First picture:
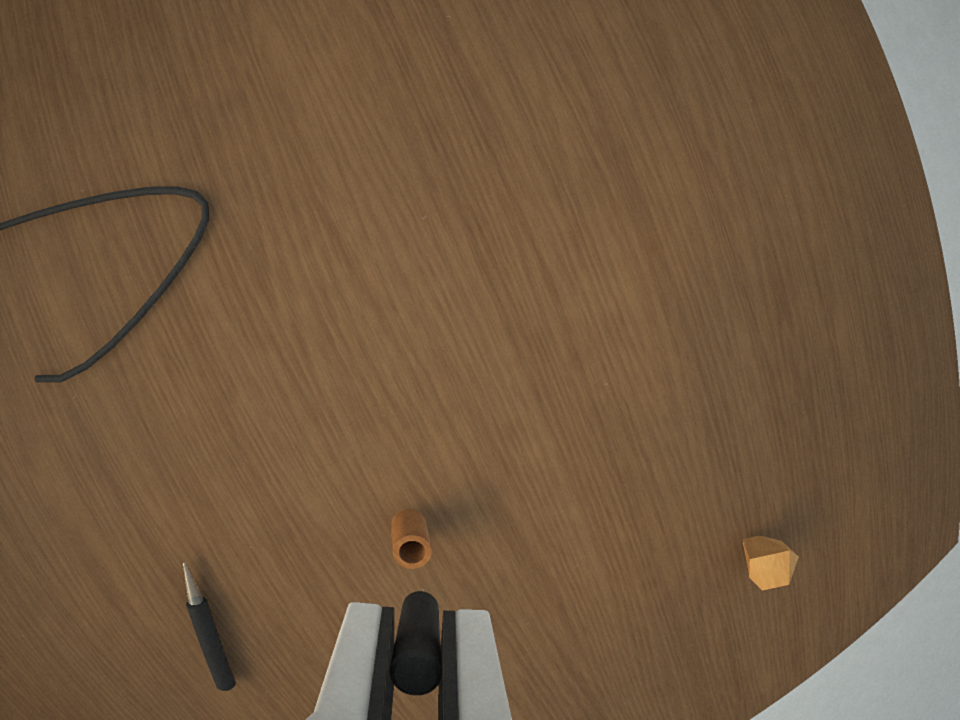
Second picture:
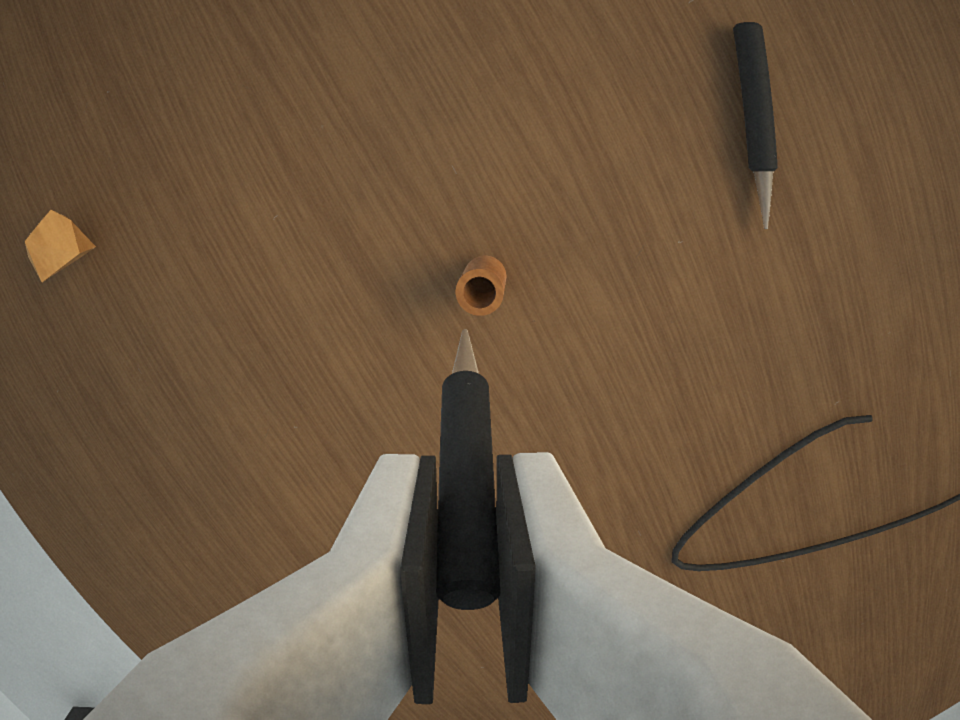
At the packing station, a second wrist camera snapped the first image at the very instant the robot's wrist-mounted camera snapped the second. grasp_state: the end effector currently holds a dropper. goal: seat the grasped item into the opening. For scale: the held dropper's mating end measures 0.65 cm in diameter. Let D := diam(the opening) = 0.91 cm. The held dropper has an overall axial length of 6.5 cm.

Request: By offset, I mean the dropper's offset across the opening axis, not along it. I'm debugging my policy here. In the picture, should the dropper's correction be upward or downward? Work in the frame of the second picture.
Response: Upward

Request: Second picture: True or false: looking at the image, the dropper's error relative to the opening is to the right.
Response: False

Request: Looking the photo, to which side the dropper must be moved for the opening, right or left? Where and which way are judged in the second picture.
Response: Right

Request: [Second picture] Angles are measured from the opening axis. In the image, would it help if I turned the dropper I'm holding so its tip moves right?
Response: Yes

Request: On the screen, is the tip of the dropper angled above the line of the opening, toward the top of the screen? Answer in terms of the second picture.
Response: Yes

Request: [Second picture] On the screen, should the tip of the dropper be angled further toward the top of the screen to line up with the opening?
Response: No
